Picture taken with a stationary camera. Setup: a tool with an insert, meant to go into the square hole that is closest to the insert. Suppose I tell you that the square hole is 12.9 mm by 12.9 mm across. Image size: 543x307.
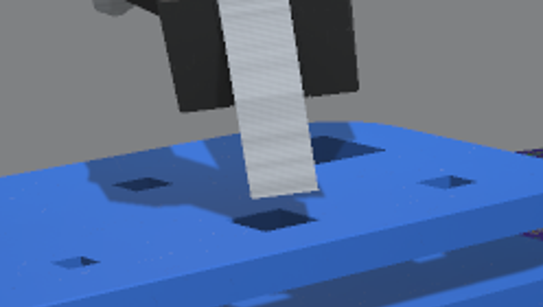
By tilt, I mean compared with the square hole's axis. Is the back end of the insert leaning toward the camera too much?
Yes
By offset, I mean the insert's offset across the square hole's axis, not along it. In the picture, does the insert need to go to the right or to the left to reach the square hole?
It needs to go to the left.
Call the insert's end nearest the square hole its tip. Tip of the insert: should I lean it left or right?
Left.
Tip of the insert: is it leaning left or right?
Right.
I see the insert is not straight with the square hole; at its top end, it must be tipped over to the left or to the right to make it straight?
It must be tipped to the right.
